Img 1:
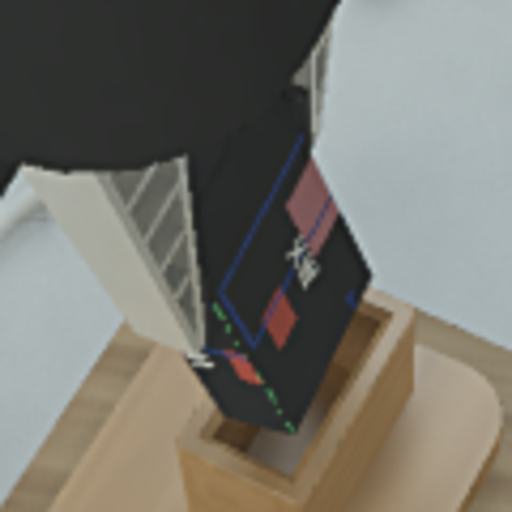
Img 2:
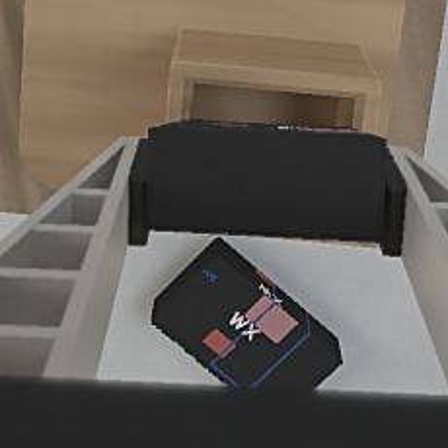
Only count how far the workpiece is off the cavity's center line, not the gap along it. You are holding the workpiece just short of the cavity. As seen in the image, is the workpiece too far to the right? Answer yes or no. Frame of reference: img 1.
Yes

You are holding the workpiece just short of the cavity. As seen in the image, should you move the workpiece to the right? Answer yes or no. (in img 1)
No

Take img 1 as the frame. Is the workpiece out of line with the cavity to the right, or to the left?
right

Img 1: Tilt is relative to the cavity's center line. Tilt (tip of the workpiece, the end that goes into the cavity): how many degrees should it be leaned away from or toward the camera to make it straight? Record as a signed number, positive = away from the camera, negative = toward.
6°

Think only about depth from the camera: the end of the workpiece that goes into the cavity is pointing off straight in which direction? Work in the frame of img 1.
Toward the camera

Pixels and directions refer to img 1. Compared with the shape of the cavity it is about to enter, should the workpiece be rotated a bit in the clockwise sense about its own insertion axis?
Yes

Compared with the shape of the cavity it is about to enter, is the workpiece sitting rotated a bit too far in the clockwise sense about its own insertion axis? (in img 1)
No

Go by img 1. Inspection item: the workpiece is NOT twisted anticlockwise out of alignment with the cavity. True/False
False

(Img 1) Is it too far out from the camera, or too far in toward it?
Too far in toward the camera, 1.9 mm.

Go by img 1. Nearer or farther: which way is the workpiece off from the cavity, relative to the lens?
Nearer

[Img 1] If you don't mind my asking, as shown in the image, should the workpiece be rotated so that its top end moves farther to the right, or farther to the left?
Its top end should move 16° farther to the right.
